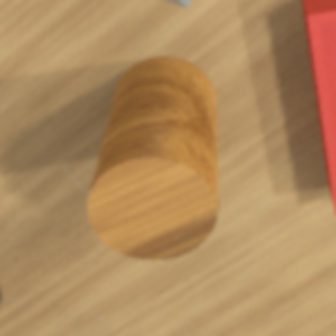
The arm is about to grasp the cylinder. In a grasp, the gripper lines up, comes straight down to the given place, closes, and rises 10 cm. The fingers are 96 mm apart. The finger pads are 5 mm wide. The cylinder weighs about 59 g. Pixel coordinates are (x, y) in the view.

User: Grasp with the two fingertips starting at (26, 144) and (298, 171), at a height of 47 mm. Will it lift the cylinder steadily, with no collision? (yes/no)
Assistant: yes
